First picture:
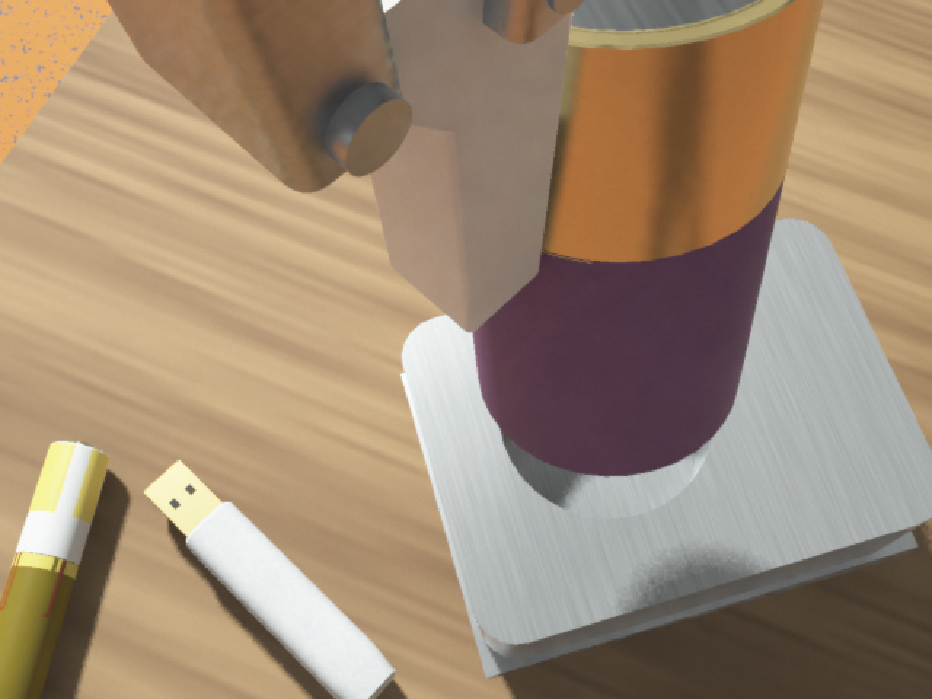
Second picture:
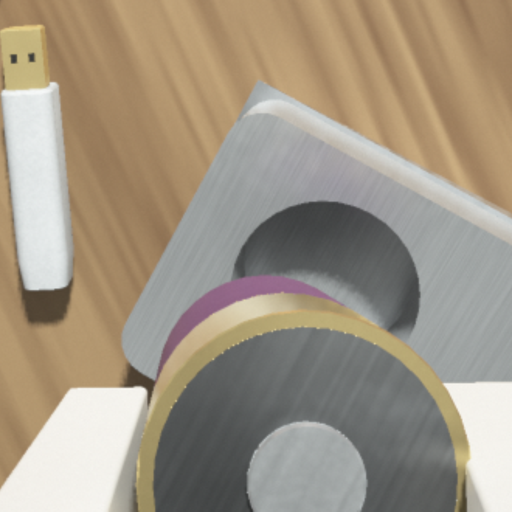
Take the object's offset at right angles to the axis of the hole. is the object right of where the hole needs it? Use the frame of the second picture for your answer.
no

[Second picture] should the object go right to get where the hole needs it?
yes

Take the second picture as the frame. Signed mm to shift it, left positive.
-6.0 mm

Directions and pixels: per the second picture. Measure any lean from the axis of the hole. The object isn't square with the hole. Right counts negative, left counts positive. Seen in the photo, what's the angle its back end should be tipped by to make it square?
7°

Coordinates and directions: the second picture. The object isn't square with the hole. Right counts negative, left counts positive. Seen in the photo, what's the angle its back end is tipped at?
-7°

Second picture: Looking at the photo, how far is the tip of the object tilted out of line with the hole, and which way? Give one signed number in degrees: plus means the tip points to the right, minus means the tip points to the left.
-7°

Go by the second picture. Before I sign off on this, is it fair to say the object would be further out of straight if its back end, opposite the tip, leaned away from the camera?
No

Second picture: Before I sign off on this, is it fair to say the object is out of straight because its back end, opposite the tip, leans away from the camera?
No

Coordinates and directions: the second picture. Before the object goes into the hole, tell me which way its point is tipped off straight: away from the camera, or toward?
Away

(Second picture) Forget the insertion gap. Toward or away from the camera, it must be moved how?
Toward the camera

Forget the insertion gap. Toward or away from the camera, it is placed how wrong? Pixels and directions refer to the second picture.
Too far away from the camera
